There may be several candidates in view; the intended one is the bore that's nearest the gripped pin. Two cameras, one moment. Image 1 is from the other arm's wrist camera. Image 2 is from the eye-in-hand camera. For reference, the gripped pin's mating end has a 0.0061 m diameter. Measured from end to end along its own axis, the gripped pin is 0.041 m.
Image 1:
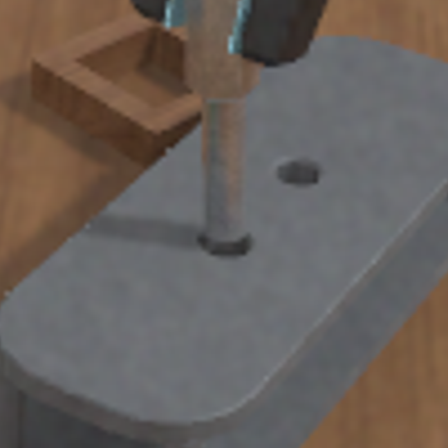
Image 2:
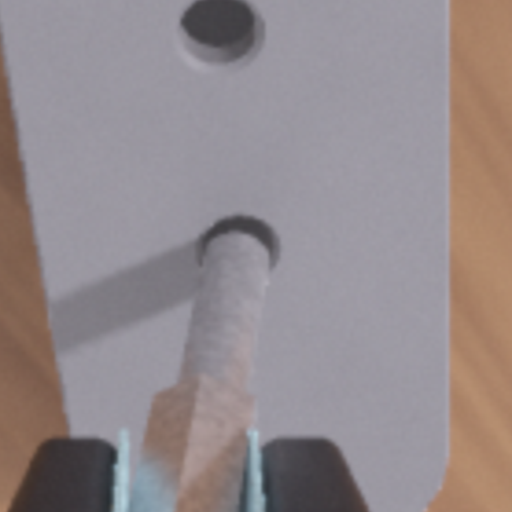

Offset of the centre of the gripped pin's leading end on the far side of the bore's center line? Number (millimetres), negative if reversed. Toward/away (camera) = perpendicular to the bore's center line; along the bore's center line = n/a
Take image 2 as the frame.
0.0
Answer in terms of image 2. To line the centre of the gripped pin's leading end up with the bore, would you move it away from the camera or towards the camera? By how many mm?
0.0 mm
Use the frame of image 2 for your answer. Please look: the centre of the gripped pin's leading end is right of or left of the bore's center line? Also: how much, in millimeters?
0.1 mm left
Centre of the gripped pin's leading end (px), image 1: (225, 231)
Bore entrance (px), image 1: (225, 241)
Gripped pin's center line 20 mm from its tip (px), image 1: (223, 102)
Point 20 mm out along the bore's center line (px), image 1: (240, 119)
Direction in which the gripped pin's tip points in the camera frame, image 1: [0.04, 0.79, 0.61]
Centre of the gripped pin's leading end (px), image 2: (236, 259)
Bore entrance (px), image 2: (237, 250)
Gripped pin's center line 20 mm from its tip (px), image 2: (210, 397)
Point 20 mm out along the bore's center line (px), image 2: (245, 387)
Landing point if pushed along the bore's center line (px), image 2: (236, 250)
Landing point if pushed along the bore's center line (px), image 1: (224, 240)
